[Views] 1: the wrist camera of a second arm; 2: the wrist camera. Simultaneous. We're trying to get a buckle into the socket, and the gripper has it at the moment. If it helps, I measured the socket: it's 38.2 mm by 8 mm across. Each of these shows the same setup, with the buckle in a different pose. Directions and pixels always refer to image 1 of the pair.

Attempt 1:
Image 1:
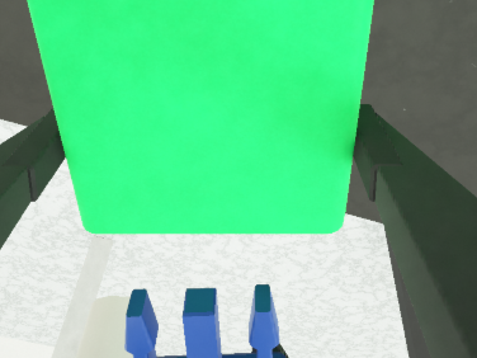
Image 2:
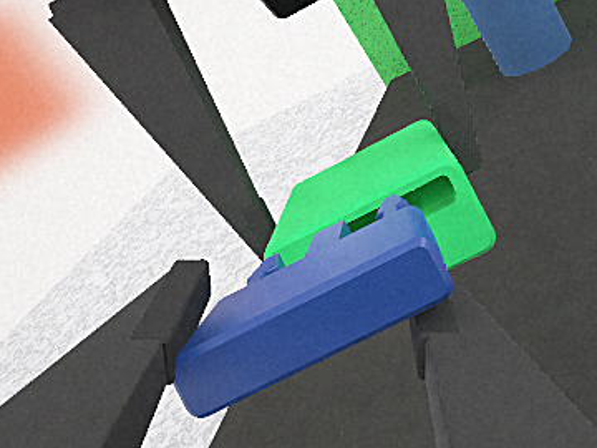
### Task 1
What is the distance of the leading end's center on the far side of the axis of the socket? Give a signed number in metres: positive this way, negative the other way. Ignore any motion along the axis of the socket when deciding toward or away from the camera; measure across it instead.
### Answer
-0.007
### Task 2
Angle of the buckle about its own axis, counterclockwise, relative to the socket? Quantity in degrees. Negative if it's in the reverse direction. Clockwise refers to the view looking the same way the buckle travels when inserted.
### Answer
-0.8
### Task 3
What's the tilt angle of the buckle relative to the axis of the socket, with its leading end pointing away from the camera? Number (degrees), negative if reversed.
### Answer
7.3
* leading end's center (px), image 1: (199, 300)
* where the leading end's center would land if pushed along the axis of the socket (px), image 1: (194, 241)

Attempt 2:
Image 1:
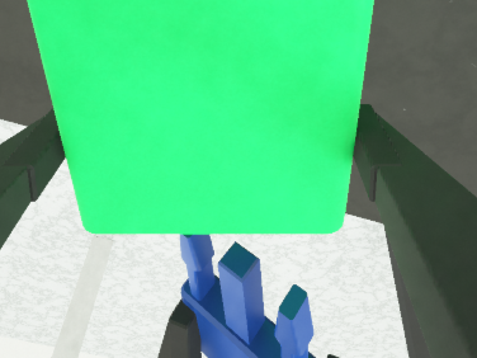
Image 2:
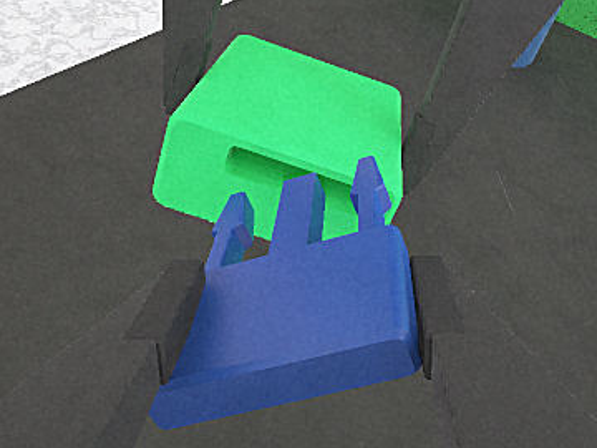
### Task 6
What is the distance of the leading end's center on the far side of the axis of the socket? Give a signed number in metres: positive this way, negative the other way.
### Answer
-0.006
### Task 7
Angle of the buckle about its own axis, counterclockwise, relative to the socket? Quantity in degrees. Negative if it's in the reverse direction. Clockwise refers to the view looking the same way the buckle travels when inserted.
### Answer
37.8
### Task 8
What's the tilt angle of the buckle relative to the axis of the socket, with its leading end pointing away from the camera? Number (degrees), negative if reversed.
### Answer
0.6
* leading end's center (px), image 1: (238, 259)
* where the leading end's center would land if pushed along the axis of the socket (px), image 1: (237, 231)

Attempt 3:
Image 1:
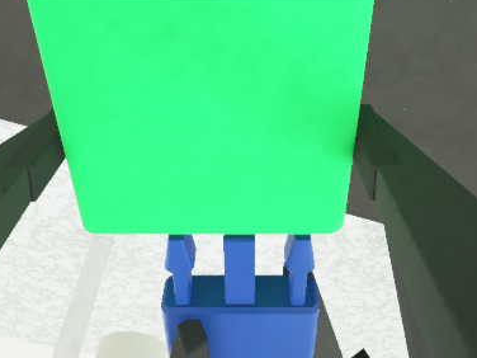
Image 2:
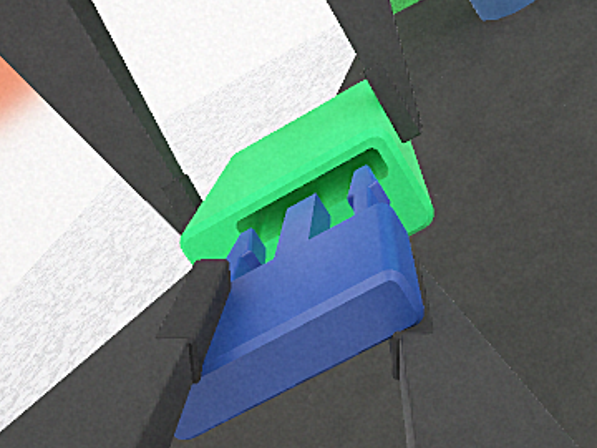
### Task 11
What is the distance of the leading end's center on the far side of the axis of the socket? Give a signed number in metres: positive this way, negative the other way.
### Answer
0.000
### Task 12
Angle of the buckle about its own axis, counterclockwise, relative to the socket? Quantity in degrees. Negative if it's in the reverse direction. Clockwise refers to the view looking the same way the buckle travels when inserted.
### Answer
0.0
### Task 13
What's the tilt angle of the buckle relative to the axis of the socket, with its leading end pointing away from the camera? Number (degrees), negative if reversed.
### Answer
0.0
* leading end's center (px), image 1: (239, 227)
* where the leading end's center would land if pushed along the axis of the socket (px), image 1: (239, 206)

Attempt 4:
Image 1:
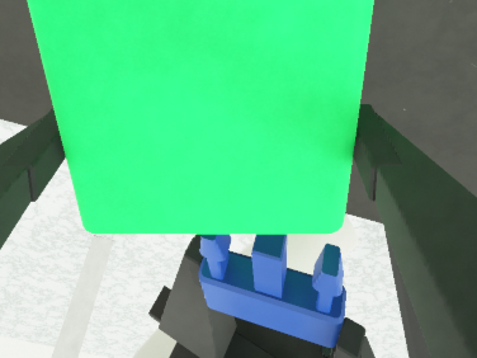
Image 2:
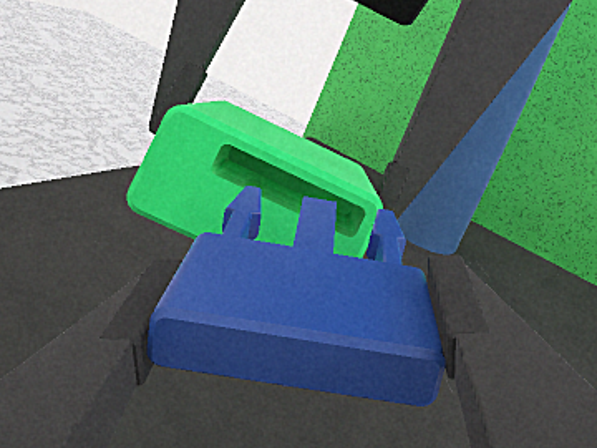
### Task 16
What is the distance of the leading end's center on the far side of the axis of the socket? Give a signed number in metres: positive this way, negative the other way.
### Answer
-0.001
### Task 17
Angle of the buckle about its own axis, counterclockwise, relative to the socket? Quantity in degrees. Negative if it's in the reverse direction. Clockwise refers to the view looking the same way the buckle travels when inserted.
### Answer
15.7
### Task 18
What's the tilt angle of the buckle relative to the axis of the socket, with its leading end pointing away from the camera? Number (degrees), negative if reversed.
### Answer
-12.2
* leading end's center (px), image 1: (269, 242)
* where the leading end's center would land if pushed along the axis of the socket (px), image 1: (270, 209)
